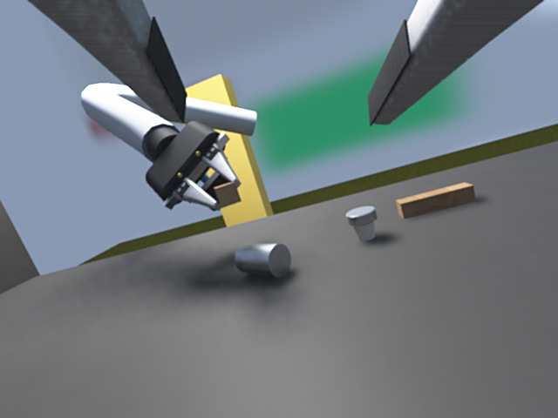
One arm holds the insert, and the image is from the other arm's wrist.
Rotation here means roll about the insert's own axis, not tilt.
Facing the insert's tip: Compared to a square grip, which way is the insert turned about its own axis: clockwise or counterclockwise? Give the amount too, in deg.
32° clockwise
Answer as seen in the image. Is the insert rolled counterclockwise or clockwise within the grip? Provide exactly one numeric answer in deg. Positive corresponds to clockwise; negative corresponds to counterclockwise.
32
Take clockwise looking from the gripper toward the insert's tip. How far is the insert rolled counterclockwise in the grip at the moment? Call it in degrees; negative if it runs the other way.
32
